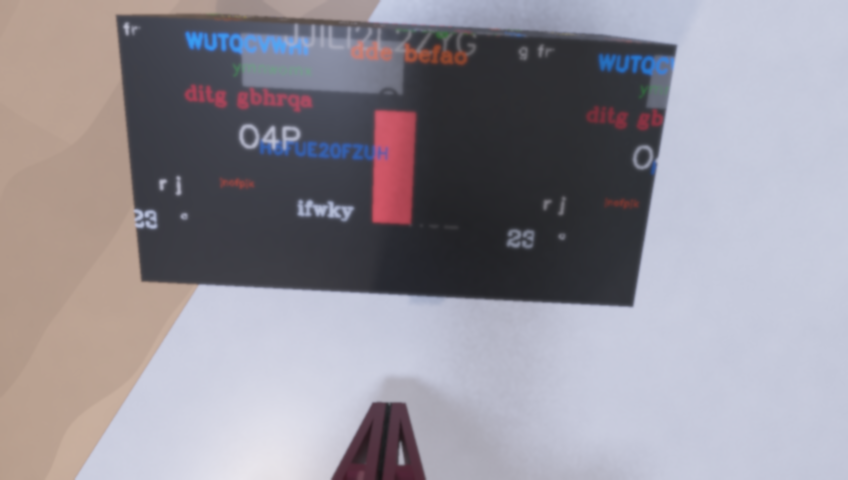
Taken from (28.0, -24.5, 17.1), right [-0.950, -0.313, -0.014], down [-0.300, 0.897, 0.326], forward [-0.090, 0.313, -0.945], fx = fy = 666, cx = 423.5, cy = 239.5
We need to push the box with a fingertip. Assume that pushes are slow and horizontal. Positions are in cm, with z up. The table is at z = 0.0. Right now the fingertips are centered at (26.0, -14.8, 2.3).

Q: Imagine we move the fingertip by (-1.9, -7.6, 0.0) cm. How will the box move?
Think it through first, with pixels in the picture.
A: The push goes from (389, 410) to (569, 159).
In the picture, it goes mostly up.
The center of mass is at (399, 143).
The push's line passes right of the center of mass.
Pushing up, right of the center of mass, turns it counterclockwise.
Answer: It slides, and turns counterclockwise by about 25° (seen from above).

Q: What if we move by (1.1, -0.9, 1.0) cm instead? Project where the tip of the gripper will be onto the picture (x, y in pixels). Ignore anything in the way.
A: (351, 390)
